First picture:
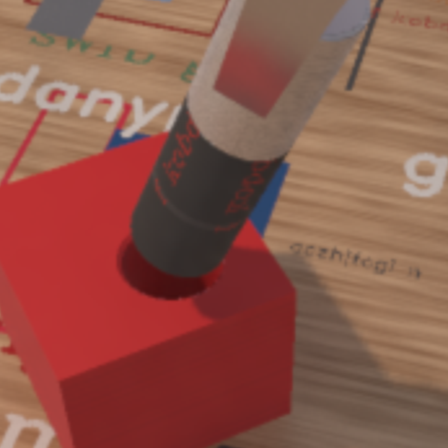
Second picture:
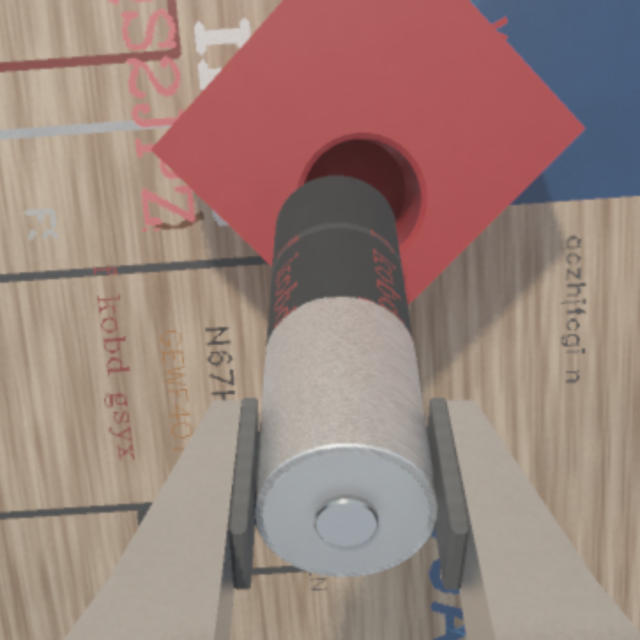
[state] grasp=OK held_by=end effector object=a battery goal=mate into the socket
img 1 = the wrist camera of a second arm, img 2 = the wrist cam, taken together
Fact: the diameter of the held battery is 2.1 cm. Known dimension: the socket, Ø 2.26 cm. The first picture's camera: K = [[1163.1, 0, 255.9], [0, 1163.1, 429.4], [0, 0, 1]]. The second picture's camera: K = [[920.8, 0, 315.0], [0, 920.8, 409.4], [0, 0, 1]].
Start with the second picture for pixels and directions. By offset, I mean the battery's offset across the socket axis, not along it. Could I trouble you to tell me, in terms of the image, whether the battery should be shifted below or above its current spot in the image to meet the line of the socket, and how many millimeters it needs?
Above, 4 mm

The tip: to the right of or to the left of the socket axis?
left

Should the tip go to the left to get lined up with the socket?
no

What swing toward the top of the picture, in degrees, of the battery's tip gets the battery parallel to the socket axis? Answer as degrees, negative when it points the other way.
-22

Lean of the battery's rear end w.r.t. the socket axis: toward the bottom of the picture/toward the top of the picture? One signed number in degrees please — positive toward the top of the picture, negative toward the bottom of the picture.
-22
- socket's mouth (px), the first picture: (172, 257)
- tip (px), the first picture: (178, 234)
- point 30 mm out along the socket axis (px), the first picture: (164, 154)
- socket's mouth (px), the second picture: (361, 201)
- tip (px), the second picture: (335, 232)
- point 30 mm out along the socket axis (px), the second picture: (371, 213)
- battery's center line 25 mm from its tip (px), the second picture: (338, 307)
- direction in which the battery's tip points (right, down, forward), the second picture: [0.00, -0.61, 0.79]
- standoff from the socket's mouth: 14 mm
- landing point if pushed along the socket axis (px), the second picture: (333, 224)
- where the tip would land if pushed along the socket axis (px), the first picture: (182, 279)
